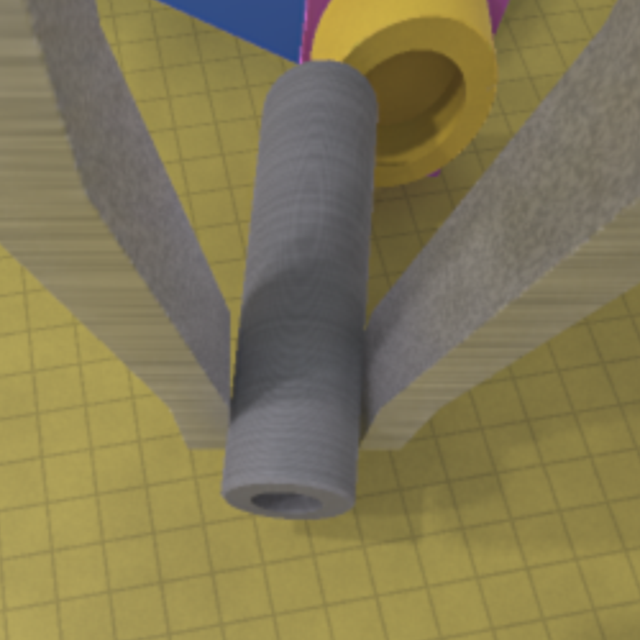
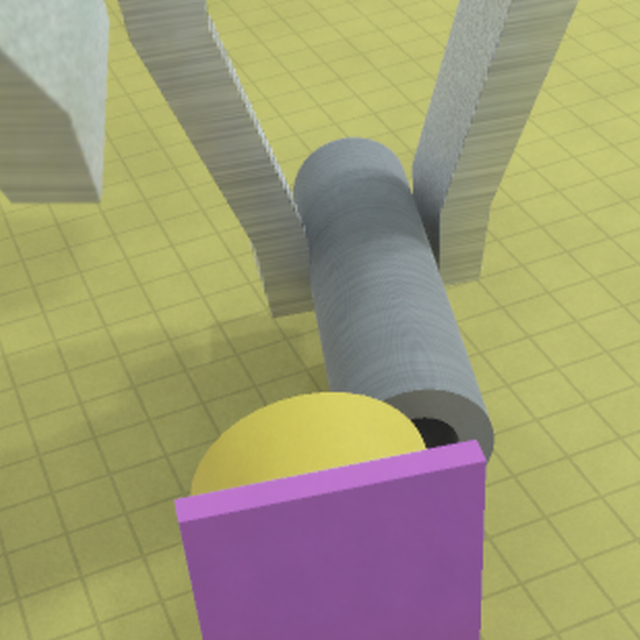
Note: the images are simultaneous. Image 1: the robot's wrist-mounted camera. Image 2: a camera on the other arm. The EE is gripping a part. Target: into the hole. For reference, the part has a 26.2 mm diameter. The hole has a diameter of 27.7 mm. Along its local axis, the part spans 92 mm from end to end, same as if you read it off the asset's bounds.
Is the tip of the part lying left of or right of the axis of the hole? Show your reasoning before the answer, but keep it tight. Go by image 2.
Tip at x=418, y=449, hole at x=310, y=483
Gap along the axis ≈ 2.2 mm
Pushed straight in, it lands at x=422, y=458
Its miss has a component of 114.2 px right
Scale that way ≈ 5.92 px/mm
Offset = 114.2 / 5.92 = 19.3 mm
=> Right
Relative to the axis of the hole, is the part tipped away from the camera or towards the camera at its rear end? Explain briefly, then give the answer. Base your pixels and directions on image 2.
Tip at x=418, y=449
50 mm back along its center line: x=376, y=288
If it were straight, that would be at x=351, y=283
The difference has a component of 12.9 px away from the camera
At about 3.9 px/mm, that's 12.9 / 3.9 = 3.3 mm
Its rear end leans asin(3.3 / 50) = 4° that way, so its tip points towards the camera
=> Away
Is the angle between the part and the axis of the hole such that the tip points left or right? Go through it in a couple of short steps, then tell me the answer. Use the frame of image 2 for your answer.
Tip at x=418, y=449
50 mm back along its center line: x=376, y=288
If it were straight, that would be at x=351, y=283
The difference has a component of 22.3 px right
At about 4.96 px/mm, that's 22.3 / 4.96 = 4.5 mm
Its rear end leans asin(4.5 / 50) = 5° that way, so its tip points left
=> Left
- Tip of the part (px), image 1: x=318, y=118
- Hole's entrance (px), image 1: x=402, y=114
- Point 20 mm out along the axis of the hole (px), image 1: x=409, y=183
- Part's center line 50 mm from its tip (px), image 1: x=302, y=311
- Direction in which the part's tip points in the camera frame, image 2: [0.09, 0.62, -0.78]
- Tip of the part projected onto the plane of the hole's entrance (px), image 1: x=318, y=110
